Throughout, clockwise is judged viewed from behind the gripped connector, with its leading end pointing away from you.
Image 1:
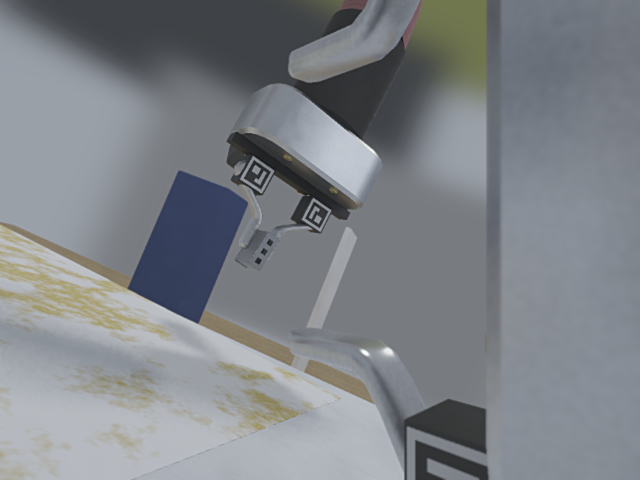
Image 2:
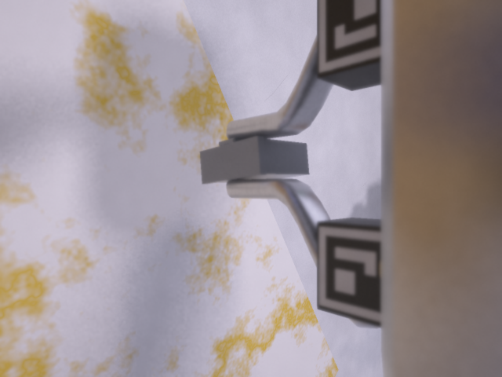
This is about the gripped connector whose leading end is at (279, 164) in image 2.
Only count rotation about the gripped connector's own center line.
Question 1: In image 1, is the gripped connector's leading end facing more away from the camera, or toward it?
Toward

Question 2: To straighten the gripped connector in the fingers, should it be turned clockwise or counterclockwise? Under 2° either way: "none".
Clockwise

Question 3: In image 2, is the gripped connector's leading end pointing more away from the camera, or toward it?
Away
